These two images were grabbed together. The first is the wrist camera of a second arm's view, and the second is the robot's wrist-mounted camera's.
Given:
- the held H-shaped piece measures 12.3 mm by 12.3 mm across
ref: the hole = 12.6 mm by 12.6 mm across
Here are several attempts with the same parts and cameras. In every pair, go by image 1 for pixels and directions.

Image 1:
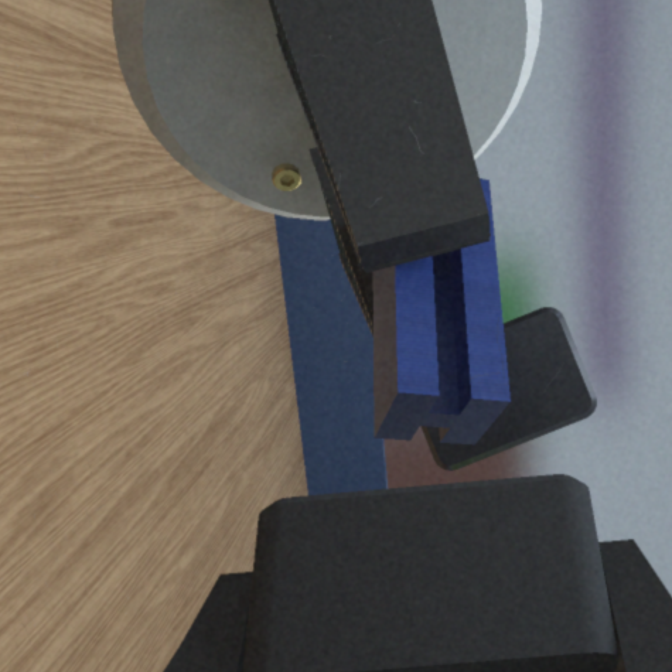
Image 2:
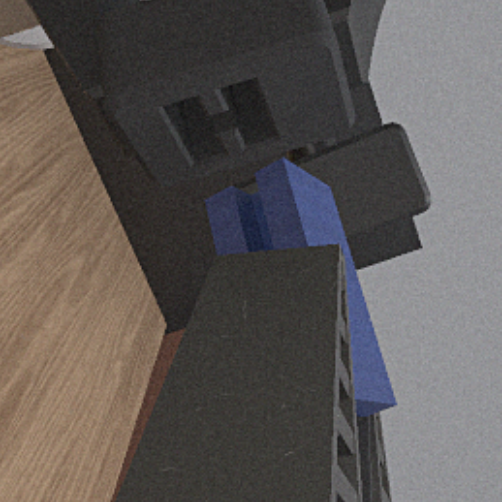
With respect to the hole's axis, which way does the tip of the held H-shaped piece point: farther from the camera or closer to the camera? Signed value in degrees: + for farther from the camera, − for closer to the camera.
9
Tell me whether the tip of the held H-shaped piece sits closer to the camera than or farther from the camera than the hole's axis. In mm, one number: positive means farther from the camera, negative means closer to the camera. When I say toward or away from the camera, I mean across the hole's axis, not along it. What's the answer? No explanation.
-3
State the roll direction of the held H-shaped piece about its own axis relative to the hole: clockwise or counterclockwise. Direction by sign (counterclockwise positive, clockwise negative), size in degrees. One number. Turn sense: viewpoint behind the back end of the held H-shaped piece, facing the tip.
21
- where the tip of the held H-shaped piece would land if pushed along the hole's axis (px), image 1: (444, 515)

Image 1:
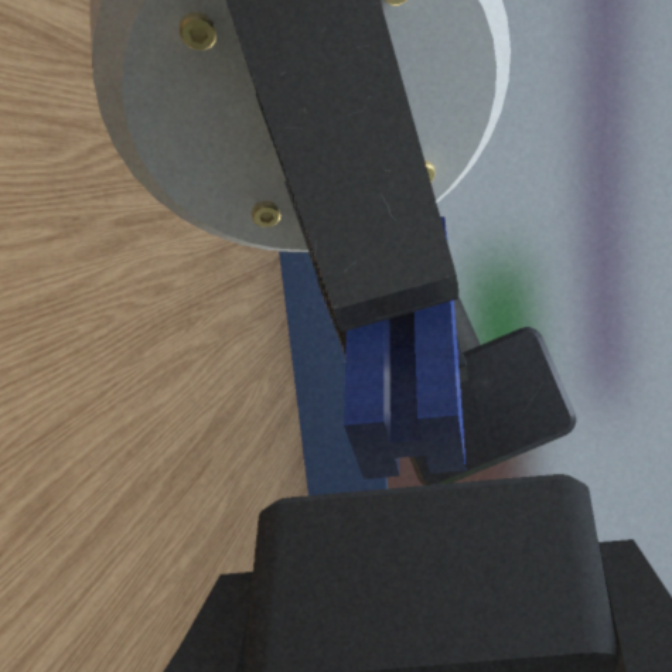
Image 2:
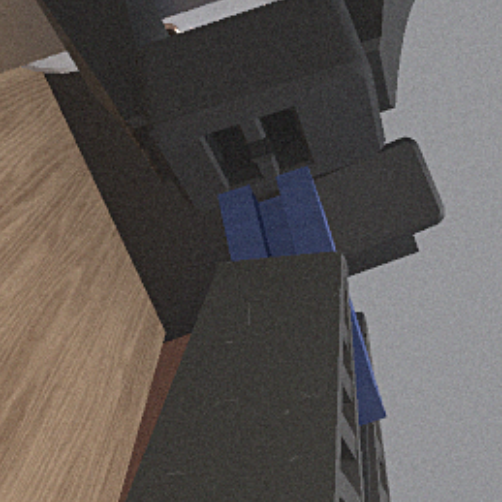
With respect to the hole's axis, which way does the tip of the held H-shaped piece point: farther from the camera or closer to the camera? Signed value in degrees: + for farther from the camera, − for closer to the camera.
0
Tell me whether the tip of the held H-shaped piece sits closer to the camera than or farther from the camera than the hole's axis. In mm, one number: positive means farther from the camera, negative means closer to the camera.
0
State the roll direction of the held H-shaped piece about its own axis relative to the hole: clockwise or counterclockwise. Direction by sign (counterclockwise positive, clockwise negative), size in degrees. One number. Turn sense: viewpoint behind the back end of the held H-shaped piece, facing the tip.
0
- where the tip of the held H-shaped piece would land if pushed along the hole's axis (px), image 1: (410, 529)

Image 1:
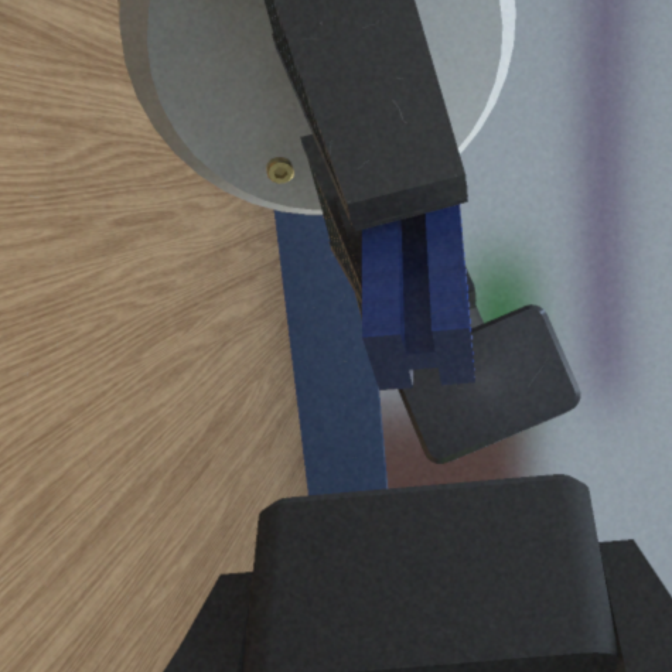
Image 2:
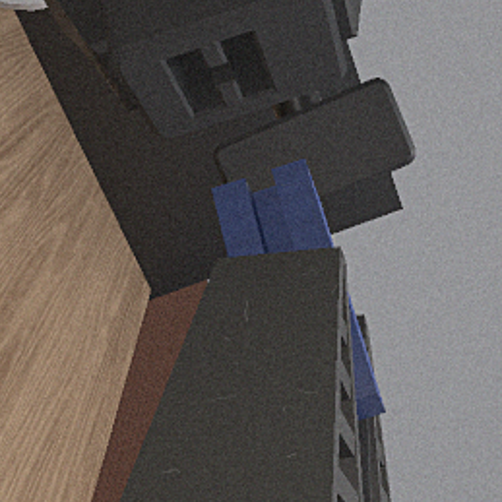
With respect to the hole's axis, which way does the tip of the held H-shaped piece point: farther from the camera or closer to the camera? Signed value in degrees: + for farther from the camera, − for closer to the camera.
5
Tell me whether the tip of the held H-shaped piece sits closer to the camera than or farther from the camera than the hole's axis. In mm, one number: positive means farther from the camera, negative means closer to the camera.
-1
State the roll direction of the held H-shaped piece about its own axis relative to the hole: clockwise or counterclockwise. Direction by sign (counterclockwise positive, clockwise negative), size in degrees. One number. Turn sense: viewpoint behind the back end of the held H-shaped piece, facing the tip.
0
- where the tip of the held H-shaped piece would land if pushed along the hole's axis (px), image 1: (428, 523)

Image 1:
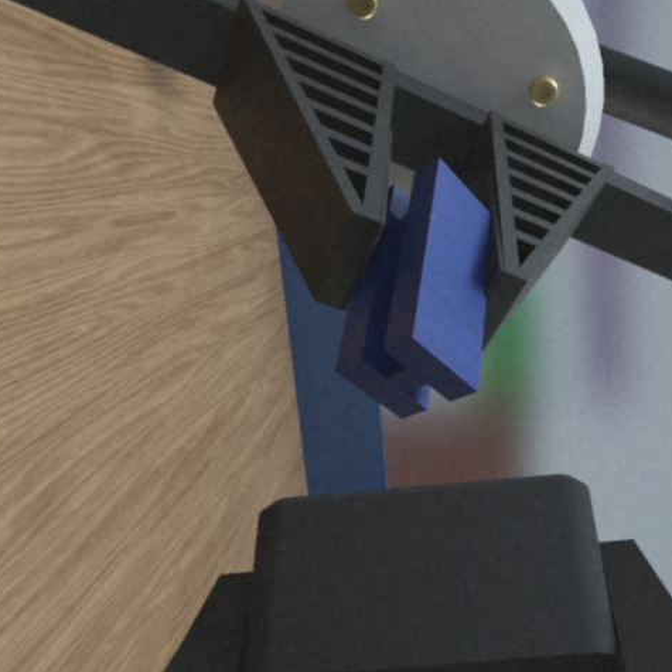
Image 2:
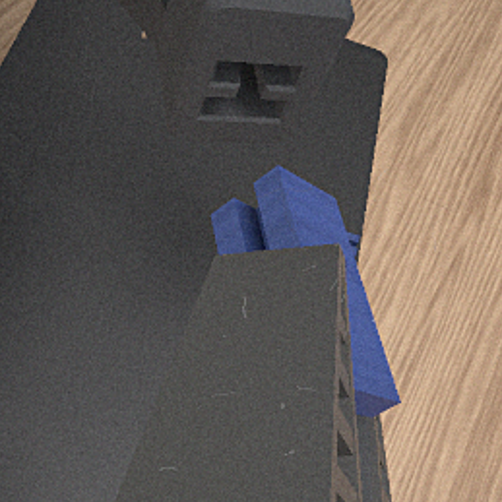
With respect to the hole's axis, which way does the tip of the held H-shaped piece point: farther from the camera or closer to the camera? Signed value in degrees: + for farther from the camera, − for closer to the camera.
1
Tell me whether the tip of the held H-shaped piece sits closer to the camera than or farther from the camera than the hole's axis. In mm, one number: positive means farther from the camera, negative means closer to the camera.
0
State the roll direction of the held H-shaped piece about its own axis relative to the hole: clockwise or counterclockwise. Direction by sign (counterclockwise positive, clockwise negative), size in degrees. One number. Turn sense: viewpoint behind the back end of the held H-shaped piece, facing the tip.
-33
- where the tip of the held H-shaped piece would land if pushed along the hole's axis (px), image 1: (410, 529)
